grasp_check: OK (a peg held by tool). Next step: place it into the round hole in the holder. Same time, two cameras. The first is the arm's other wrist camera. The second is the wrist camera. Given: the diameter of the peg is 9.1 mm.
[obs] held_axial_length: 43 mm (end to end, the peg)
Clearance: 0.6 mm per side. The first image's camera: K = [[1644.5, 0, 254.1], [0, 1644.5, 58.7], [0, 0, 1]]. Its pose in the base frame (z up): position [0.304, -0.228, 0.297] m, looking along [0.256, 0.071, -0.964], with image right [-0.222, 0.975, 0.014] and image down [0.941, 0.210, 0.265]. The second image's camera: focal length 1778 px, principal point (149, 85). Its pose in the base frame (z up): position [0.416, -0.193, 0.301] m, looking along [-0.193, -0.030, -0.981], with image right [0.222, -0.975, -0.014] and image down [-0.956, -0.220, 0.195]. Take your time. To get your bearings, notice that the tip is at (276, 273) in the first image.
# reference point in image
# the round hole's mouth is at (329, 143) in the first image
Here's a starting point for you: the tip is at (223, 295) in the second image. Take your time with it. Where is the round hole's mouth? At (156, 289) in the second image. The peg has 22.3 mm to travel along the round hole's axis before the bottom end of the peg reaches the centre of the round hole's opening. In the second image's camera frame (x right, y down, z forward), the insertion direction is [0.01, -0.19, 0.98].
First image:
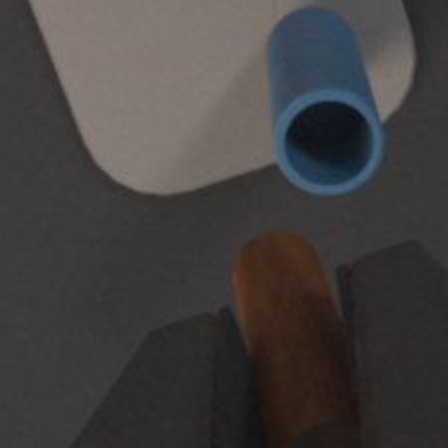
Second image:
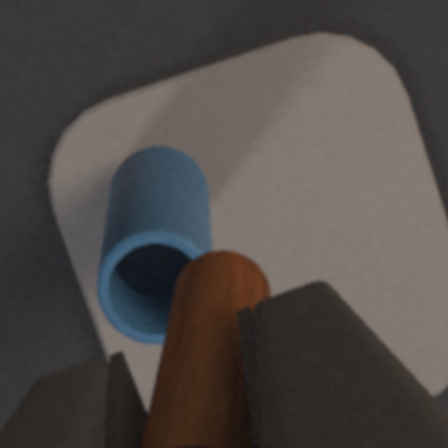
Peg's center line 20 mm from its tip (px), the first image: (299, 352)
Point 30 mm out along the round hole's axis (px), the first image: (346, 241)
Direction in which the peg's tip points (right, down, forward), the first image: [-0.09, -0.23, 0.97]
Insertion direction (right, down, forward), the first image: [-0.01, -0.27, 0.96]
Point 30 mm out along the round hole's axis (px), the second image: (152, 391)
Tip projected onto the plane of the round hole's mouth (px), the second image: (217, 230)
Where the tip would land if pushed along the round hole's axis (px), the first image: (271, 197)
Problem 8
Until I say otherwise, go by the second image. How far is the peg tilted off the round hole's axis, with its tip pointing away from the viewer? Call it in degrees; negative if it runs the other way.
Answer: -2
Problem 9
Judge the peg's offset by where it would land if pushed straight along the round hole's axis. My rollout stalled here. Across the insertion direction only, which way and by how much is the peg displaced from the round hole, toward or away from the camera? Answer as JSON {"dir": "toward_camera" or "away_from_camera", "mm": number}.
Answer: {"dir": "toward_camera", "mm": 6.3}
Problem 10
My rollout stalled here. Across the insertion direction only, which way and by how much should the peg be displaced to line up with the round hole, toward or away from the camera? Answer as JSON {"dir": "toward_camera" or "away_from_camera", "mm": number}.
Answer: {"dir": "away_from_camera", "mm": 6.3}
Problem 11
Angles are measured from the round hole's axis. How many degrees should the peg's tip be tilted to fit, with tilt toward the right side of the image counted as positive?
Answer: -4°
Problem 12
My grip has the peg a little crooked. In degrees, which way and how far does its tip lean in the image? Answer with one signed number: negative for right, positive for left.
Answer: -4°
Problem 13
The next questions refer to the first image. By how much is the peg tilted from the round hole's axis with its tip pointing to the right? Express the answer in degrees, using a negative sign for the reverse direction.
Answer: -4
